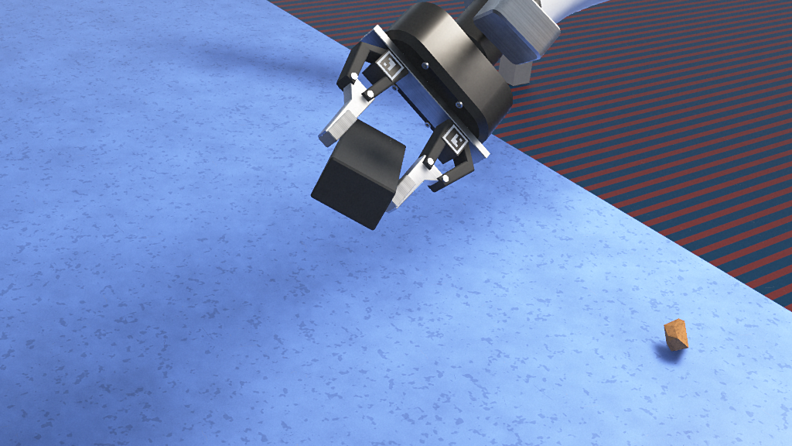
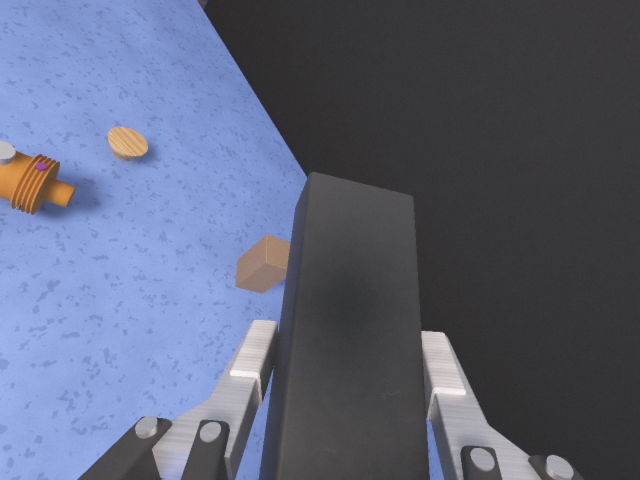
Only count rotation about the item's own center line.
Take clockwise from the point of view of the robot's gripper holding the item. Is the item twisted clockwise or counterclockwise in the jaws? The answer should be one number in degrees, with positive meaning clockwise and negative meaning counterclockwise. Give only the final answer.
19

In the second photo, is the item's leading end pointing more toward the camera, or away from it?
away
